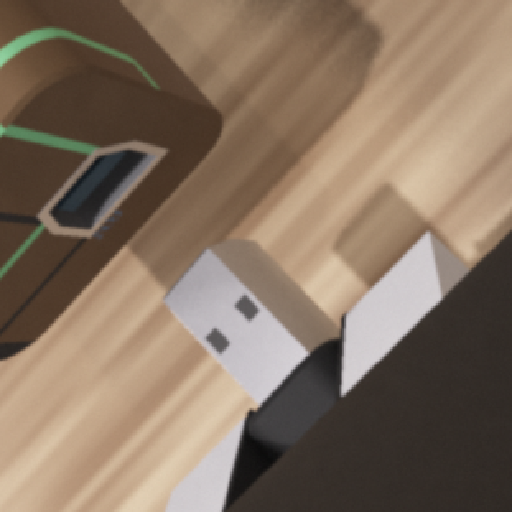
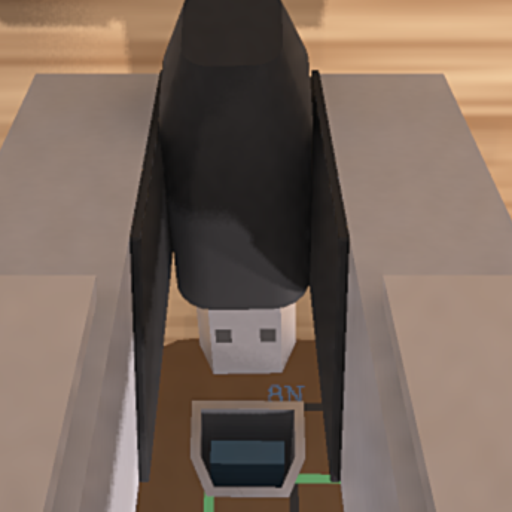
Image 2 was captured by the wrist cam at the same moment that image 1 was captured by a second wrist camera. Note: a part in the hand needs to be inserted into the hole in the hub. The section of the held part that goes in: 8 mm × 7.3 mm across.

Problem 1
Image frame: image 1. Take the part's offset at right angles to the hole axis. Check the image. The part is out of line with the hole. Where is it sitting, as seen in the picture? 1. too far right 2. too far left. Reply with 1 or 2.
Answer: 1
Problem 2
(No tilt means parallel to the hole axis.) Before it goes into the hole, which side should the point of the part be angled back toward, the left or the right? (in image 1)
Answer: It should be angled back toward the right.
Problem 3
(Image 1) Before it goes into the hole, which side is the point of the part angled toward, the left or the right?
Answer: It's angled toward the left.
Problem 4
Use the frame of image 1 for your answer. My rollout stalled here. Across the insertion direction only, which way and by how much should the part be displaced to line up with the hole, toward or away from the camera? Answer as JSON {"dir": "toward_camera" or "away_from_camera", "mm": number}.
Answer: {"dir": "toward_camera", "mm": 5.0}
